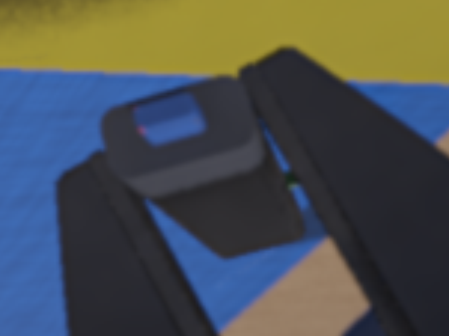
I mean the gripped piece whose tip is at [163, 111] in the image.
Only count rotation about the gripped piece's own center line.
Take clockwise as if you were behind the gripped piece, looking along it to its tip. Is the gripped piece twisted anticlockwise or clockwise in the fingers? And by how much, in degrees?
anticlockwise, 14.2°

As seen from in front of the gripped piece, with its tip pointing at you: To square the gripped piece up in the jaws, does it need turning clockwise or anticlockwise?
anticlockwise

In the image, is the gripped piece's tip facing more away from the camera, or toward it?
toward
